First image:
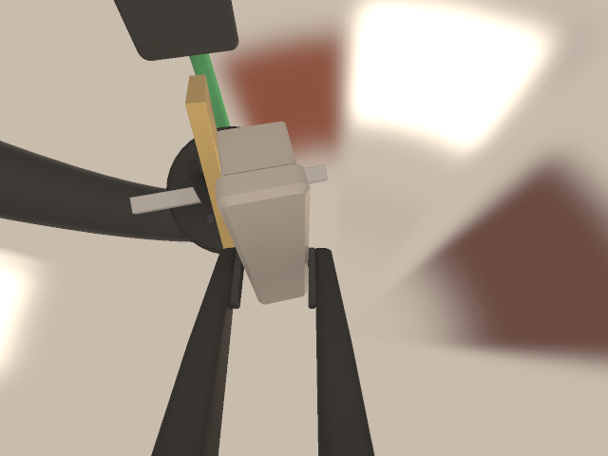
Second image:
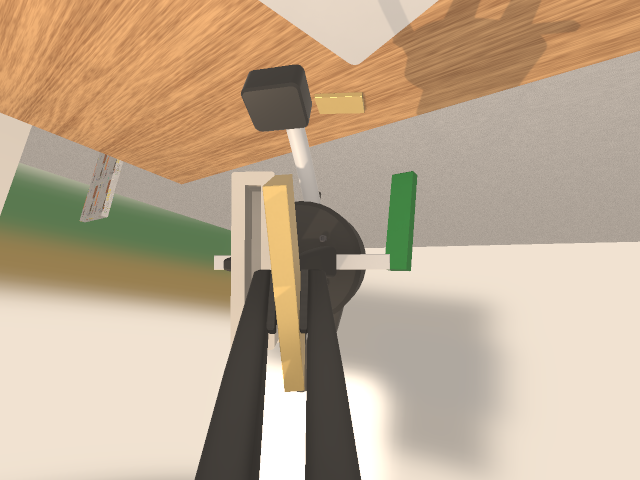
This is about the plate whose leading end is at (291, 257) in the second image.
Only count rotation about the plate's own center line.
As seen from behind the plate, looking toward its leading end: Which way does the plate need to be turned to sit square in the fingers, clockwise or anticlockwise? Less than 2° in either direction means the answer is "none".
clockwise
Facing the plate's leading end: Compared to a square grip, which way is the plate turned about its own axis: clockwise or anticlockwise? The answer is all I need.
clockwise
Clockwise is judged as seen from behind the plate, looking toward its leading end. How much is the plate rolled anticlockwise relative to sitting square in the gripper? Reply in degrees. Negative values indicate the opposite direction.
3
